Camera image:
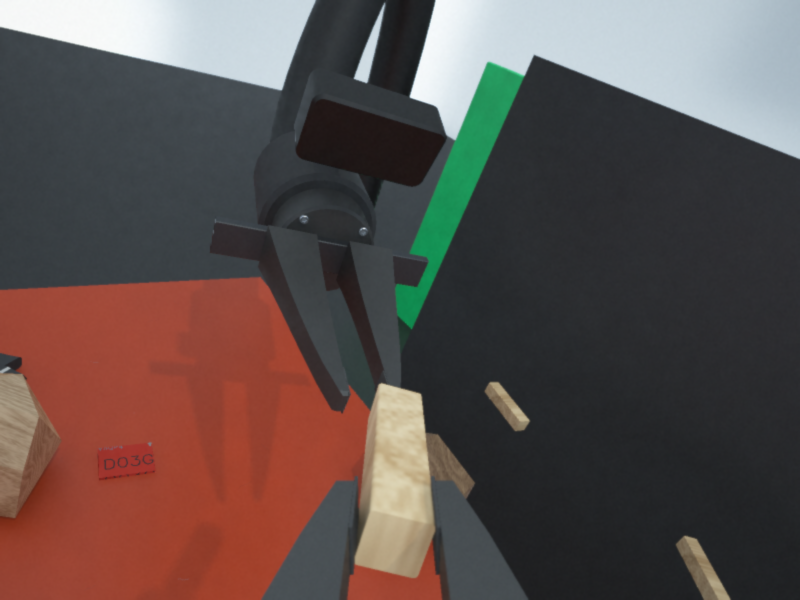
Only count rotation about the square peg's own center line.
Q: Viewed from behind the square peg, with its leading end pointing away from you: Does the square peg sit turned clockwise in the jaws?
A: Yes
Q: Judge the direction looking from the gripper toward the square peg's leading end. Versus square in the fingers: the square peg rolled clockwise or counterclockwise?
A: Clockwise
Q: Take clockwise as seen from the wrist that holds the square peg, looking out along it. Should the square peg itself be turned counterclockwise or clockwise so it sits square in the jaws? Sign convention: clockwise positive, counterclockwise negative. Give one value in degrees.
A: -16
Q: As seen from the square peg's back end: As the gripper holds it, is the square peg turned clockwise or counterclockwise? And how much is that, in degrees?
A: Clockwise, 16 degrees
